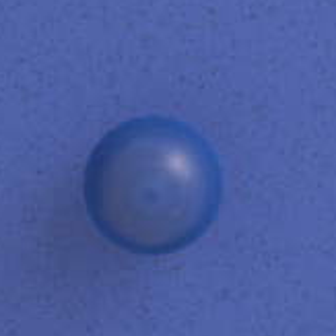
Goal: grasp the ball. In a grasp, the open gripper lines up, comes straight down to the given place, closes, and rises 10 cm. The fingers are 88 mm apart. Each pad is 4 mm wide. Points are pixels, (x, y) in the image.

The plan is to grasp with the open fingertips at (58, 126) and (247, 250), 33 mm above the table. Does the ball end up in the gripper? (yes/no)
yes
